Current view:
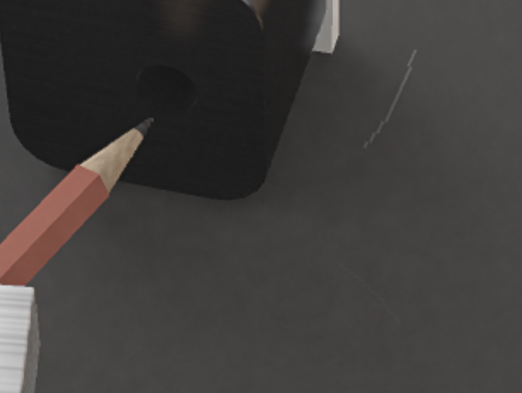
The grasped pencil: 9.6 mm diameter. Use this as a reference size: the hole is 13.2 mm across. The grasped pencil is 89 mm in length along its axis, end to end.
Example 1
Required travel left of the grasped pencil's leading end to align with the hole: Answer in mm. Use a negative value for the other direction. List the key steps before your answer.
Leading end at (151, 119), hole at (166, 89)
Gap along the axis ≈ 8.9 mm
Pushed straight in, it lands at (164, 88)
Its miss has a component of 1.9 px left
Scale that way ≈ 4.96 px/mm
Offset = 1.9 / 4.96 = 0.4 mm
Answer: -0.4

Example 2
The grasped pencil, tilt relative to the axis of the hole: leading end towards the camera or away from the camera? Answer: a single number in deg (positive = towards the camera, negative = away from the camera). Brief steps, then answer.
If it were straight, the grasped pencil would be seen about 49° from end-on
It's seen about 49° from end-on
Its rear end leans 49 - 49 = 0°
Answer: 0

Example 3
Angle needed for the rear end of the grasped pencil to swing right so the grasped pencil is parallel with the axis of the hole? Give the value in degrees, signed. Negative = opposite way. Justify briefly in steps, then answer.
Leading end at (151, 119)
30 mm back along its center line: (66, 208)
If it were straight, that would be at (101, 231)
The difference has a component of 41.9 px left
At about 5.36 px/mm, that's 41.9 / 5.36 = 7.8 mm
Its rear end leans asin(7.8 / 30) = 15° that way, so its leading end points right
Answer: 15
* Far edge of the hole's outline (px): (157, 109)
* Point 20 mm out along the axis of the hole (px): (135, 159)
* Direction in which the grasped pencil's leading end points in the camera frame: [0.46, -0.45, 0.76]
